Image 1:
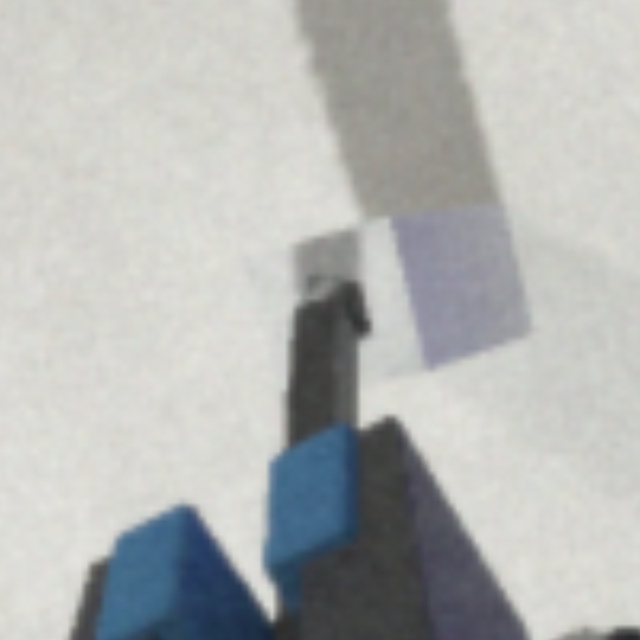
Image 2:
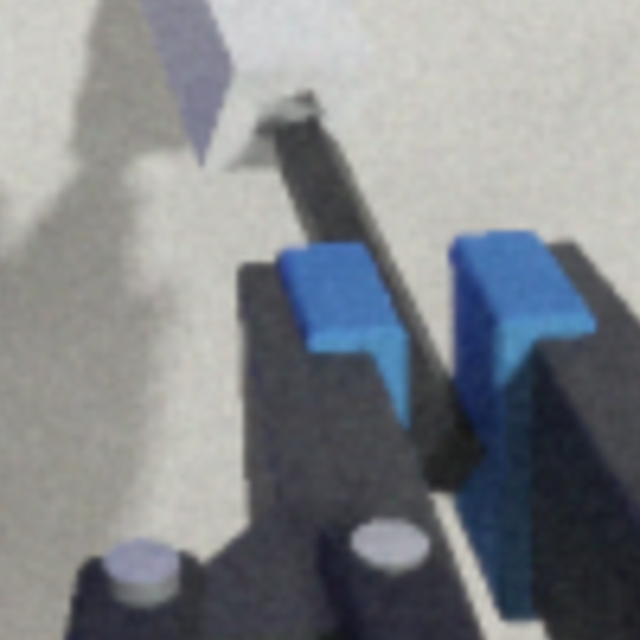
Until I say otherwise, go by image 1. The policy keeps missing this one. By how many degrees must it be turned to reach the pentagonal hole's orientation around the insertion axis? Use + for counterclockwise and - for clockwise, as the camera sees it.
-11°
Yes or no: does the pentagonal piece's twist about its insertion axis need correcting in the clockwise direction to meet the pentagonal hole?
Yes
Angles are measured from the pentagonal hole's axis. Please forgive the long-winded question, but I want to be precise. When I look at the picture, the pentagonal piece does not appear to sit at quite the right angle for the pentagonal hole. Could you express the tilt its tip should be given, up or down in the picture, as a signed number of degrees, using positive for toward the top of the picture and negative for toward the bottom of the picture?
-24°
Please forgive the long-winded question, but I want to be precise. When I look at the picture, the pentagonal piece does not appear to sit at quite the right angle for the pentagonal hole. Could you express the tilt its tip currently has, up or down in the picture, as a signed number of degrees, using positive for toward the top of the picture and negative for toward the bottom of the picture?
+24°
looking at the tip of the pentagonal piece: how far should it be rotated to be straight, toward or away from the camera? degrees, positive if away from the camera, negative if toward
-15°
